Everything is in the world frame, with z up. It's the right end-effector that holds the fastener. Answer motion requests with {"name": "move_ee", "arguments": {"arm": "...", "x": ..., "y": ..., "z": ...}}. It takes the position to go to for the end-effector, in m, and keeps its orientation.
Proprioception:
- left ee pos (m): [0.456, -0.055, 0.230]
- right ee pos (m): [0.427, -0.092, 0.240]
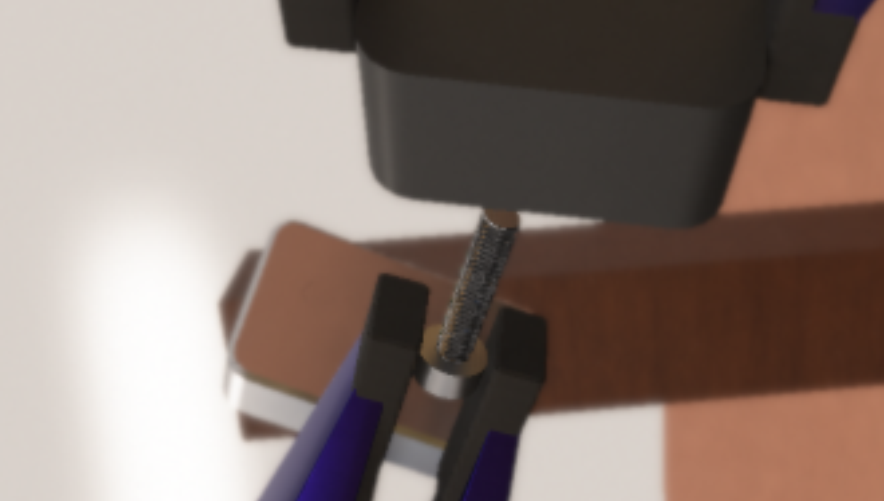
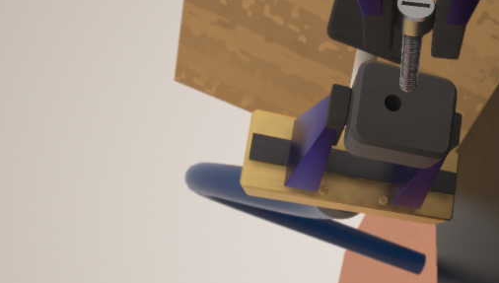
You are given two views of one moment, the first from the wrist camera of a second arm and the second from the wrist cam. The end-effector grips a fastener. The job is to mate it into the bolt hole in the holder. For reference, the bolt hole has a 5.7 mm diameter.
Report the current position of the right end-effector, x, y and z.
[0.427, -0.092, 0.240]
